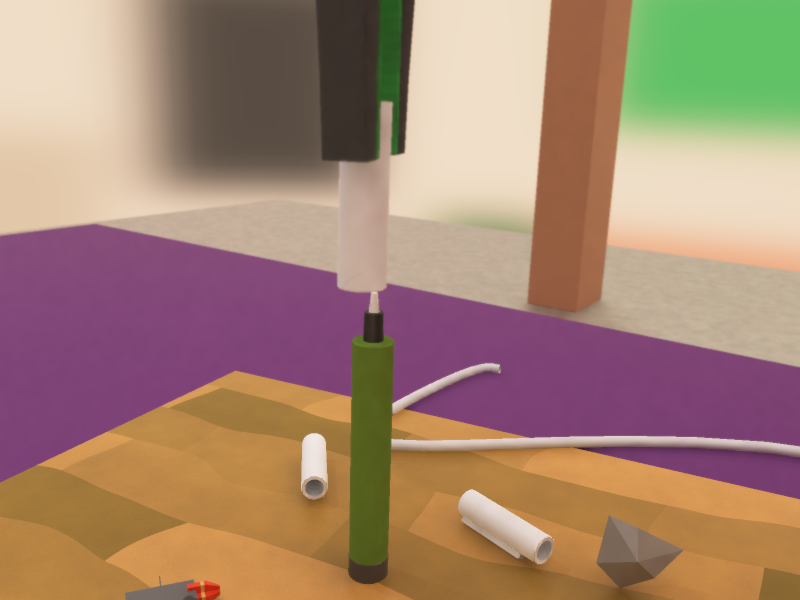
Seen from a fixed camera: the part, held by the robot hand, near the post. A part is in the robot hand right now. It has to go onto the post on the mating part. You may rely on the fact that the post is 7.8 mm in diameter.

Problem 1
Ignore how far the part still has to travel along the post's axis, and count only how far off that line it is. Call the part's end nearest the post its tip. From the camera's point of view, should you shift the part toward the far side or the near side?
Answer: The far side
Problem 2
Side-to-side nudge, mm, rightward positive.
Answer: 3.8 mm
